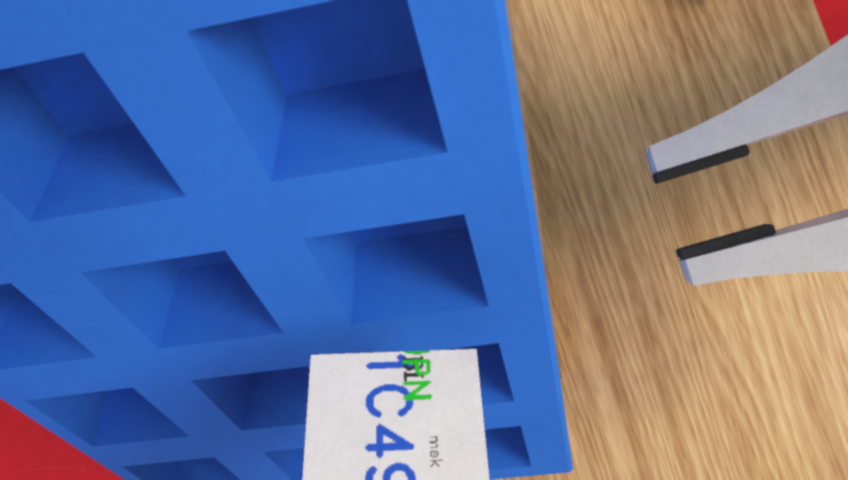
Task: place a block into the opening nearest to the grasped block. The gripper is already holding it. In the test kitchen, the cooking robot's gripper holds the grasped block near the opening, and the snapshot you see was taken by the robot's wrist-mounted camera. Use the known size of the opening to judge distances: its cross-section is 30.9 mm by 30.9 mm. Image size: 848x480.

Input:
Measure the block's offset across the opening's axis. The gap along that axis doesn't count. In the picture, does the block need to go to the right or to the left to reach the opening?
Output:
It needs to go to the right.

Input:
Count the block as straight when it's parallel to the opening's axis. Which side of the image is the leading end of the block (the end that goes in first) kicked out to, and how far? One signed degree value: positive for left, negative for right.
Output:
2°

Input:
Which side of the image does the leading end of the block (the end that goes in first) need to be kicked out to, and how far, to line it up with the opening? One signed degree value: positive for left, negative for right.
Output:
-2°

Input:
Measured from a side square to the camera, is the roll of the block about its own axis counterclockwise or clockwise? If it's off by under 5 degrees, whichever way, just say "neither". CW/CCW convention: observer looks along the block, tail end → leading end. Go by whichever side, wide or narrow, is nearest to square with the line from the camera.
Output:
neither

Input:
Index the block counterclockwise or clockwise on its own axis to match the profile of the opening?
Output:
counterclockwise

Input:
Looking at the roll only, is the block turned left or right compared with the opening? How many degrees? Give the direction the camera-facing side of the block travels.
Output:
right, 12 degrees

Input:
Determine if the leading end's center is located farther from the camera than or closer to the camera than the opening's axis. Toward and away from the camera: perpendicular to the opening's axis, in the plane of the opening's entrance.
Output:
farther

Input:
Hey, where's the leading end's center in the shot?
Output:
x=396, y=389

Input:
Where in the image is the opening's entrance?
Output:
x=402, y=274

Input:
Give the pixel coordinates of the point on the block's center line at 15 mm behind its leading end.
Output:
x=398, y=464

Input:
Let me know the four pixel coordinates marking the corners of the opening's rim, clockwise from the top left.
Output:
x=303, y=238, x=464, y=214, x=488, y=306, x=351, y=323

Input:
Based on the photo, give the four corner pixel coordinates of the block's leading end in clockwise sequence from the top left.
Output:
x=310, y=354, x=476, y=348, x=468, y=418, x=329, y=423

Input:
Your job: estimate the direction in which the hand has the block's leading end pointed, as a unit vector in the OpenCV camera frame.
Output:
[-0.04, -0.78, 0.62]

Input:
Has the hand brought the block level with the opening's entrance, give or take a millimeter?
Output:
no

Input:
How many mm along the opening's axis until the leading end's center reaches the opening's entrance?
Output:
20.1 mm

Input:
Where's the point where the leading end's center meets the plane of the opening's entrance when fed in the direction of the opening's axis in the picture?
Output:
x=397, y=304
